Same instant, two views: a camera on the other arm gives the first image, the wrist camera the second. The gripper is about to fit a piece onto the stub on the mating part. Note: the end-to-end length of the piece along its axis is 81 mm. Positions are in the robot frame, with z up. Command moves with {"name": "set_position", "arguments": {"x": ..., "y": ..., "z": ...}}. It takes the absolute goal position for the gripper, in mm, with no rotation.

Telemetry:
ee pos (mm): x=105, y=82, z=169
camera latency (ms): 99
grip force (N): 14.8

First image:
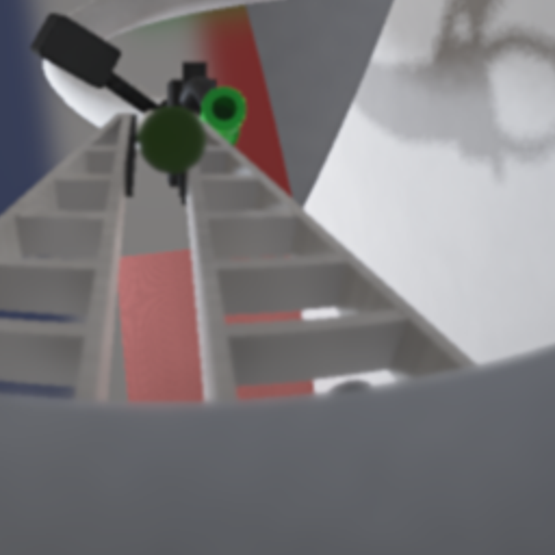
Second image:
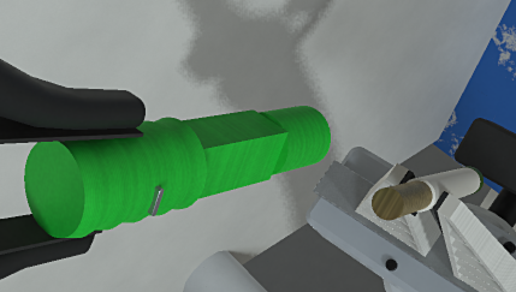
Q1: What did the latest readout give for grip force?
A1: 14.8 N

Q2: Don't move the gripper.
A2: {"name": "set_position", "arguments": {"x": 105, "y": 82, "z": 169}}
